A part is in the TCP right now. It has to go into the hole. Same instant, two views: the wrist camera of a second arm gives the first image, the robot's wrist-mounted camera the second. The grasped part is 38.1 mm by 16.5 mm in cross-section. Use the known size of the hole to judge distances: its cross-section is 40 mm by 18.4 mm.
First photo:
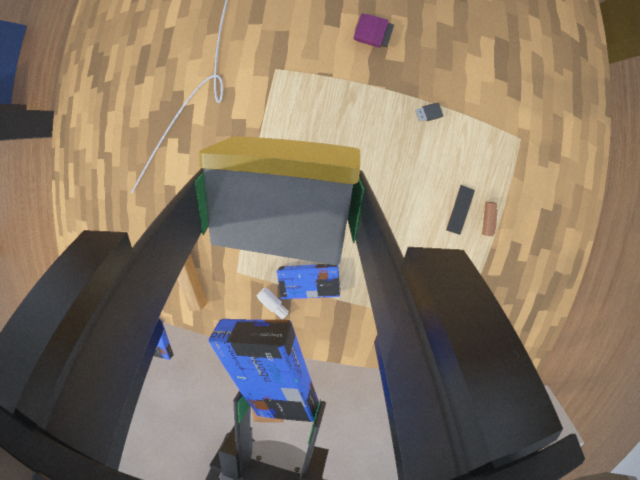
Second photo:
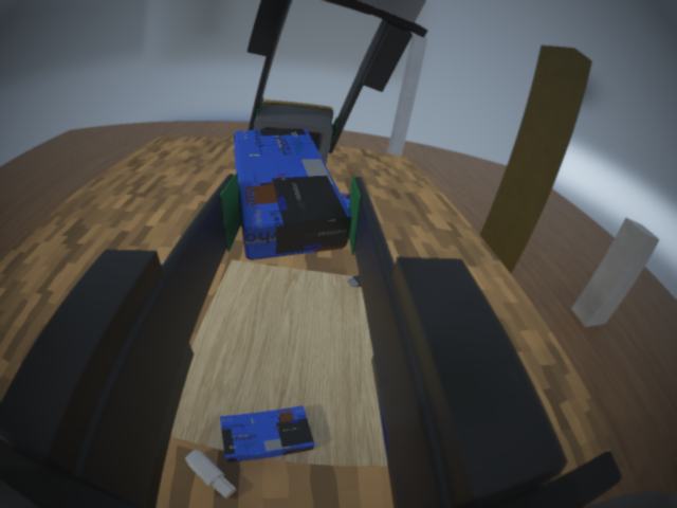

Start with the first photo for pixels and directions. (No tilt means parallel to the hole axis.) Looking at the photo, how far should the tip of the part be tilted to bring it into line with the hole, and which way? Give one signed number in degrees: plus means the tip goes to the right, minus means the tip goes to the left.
14°
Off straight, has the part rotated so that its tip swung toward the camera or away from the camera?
Away from the camera
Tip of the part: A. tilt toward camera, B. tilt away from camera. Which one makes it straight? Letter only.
A
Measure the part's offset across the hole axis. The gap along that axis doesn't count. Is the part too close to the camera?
Yes.
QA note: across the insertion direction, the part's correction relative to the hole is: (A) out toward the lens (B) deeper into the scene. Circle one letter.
B
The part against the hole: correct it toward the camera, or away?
away
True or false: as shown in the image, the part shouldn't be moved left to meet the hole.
True
